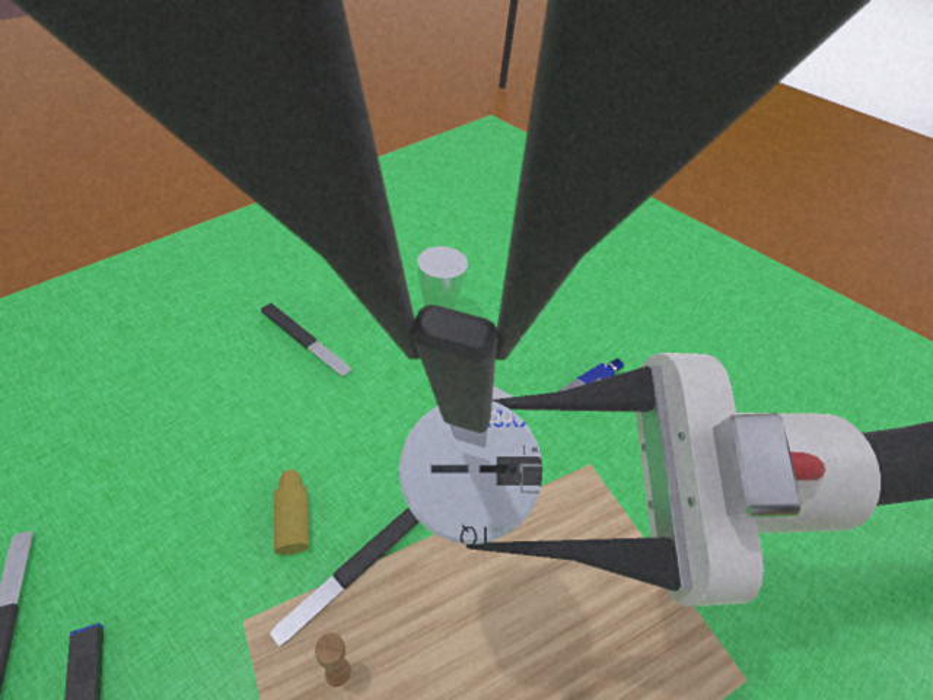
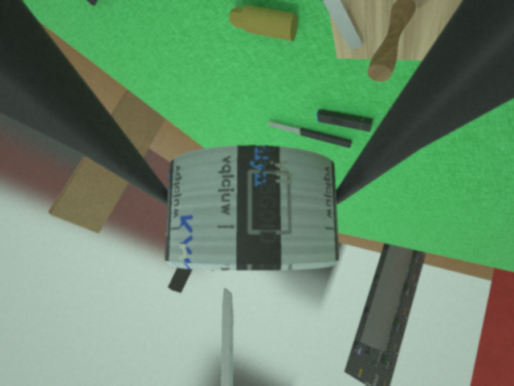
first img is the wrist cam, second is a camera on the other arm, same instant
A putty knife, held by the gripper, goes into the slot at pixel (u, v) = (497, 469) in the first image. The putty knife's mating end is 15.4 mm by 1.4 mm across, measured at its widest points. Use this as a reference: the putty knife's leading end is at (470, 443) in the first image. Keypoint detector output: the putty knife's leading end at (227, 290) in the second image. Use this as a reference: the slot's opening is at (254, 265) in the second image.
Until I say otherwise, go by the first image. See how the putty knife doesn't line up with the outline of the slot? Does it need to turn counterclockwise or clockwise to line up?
counterclockwise
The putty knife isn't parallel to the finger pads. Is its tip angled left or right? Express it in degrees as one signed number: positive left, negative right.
-2
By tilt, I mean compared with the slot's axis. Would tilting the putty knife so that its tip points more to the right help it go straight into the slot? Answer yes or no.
no
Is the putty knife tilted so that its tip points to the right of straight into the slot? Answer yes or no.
yes
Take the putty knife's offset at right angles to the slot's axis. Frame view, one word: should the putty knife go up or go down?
down
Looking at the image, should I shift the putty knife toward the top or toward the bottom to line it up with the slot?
Shift it toward the bottom of the image.
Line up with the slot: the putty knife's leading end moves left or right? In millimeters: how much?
13 mm right
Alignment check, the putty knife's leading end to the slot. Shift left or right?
Right
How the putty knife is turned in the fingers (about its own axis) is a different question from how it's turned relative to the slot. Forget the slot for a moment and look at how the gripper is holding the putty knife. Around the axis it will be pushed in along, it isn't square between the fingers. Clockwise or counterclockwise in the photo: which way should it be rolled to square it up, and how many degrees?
counterclockwise, 16 degrees
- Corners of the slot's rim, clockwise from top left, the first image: (478, 465), (515, 465), (515, 473), (478, 473)
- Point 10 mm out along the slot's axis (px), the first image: (498, 466)
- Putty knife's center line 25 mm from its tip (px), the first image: (469, 434)
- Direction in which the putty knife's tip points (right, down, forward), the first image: [0.03, 0.32, 0.95]
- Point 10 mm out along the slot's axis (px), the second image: (254, 293)
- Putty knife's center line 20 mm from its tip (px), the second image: (227, 342)
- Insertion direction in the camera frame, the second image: [0.00, -0.99, 0.17]
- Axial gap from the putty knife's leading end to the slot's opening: 11 mm
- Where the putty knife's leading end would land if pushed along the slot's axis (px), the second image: (228, 263)
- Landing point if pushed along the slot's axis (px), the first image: (470, 446)
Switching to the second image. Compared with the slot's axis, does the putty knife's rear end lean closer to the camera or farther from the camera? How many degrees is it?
2° farther
